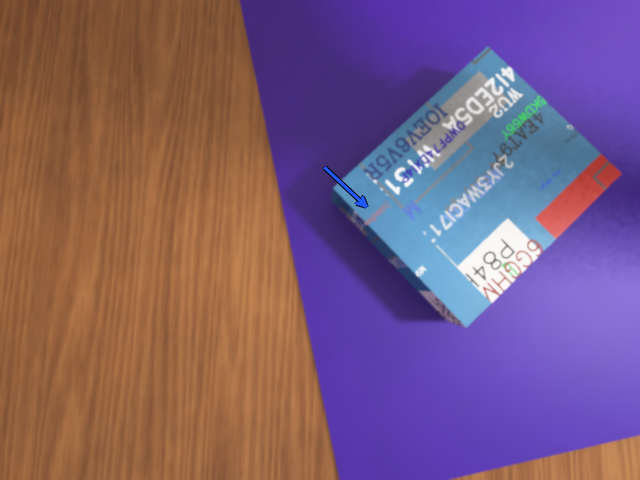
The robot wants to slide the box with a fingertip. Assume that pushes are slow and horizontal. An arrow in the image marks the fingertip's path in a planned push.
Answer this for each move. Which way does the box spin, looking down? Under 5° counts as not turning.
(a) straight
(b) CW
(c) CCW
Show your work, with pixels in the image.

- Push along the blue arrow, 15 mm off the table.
Center of mass: [466, 187]
Path: [325, 168] to [365, 205]
Looking along the push, its line passes 58 mm right of the center of mass.
Pushing on the right turns it counterclockwise.
Answer: c
